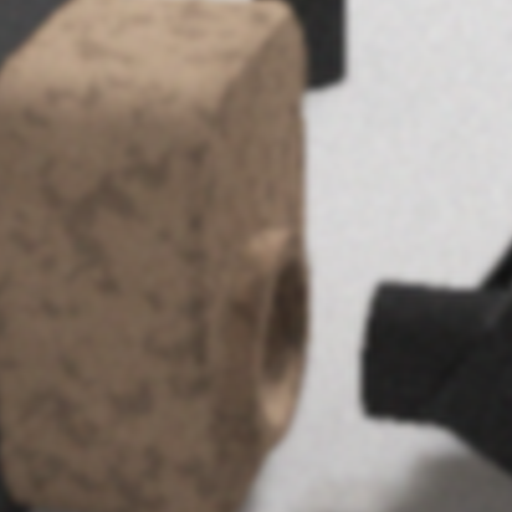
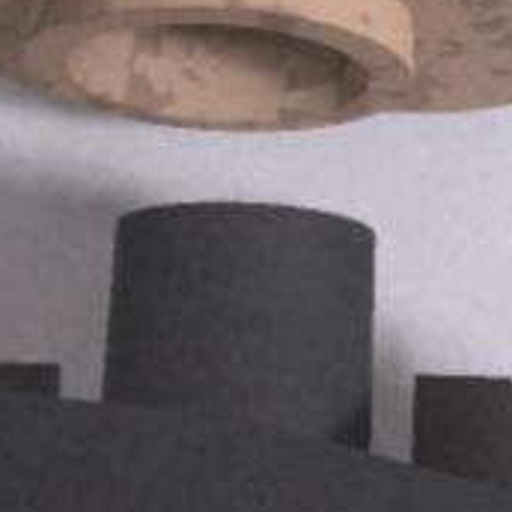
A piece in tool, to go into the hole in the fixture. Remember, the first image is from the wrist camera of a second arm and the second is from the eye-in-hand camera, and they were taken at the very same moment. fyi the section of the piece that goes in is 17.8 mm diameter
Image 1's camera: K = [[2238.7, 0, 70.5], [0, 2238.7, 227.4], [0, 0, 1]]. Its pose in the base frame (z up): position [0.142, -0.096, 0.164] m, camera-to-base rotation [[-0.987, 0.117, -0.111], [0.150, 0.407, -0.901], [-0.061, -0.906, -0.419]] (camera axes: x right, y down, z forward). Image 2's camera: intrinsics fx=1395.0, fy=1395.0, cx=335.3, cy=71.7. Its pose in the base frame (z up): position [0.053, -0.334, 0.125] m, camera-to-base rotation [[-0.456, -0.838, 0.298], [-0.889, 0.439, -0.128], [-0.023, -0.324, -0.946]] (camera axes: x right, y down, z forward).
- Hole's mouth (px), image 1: (285, 341)
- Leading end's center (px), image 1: (374, 349)
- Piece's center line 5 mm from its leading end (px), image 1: (414, 353)
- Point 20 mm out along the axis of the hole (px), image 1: (443, 359)
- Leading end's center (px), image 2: (246, 231)
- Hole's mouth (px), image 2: (219, 77)
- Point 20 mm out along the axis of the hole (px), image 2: (202, 363)
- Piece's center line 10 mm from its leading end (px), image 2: (238, 379)
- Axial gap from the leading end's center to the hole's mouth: 10.9 mm
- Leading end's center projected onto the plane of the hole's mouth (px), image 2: (254, 82)
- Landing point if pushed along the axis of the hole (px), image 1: (290, 339)
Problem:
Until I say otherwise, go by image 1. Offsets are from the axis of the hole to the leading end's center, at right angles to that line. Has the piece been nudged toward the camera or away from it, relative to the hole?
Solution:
Away from it
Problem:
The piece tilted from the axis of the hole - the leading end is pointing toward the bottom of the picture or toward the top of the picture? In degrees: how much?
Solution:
0.0°
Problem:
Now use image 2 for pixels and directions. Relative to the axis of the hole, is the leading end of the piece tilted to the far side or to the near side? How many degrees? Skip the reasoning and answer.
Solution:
0.0°
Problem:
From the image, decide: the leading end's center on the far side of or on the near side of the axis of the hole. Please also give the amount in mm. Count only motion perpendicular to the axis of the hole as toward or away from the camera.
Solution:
Far side, 0.7 mm
